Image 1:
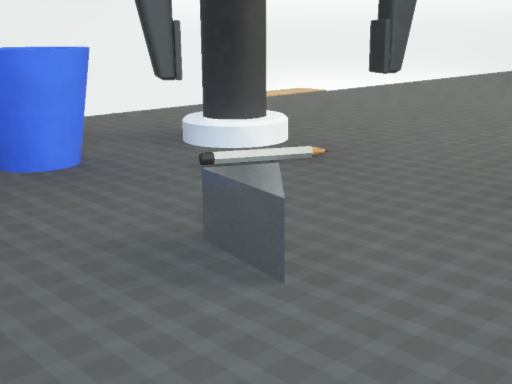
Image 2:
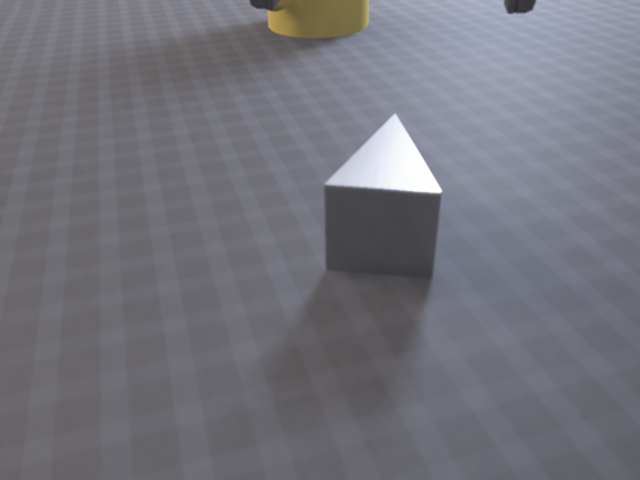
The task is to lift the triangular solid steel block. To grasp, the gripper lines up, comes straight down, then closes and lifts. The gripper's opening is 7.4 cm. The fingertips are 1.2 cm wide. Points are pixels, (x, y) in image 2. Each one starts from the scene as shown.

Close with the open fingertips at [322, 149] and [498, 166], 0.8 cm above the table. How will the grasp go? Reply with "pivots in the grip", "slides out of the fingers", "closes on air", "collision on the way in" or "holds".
closes on air

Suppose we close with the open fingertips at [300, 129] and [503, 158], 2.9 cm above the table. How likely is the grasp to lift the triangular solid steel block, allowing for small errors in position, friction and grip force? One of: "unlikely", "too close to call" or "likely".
likely

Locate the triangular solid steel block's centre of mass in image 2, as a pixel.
[385, 202]

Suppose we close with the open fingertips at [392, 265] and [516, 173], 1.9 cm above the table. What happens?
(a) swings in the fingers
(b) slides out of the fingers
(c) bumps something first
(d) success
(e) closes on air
b

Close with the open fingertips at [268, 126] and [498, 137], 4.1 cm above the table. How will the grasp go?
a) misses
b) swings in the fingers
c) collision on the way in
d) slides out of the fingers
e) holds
a

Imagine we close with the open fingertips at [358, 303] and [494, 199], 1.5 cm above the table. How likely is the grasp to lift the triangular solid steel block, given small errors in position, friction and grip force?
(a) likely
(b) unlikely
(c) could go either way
b

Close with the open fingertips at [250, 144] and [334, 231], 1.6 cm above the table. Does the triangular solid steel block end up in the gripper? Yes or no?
No

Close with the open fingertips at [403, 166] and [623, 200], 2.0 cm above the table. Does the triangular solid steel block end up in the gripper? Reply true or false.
false

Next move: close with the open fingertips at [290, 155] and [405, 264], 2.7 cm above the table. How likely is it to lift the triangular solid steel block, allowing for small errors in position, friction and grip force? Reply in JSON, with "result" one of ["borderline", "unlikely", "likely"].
{"result": "borderline"}

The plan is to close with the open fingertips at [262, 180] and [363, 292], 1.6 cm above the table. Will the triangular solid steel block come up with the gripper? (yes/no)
no
